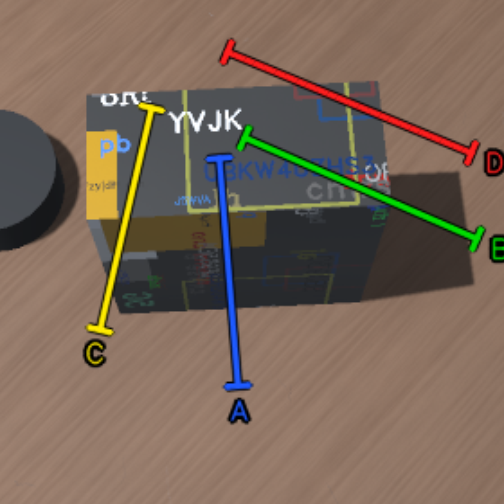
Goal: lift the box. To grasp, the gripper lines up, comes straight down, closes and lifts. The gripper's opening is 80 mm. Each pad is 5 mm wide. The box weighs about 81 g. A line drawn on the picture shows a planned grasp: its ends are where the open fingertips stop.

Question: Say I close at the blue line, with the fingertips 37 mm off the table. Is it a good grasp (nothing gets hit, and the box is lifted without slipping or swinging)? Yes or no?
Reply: Yes
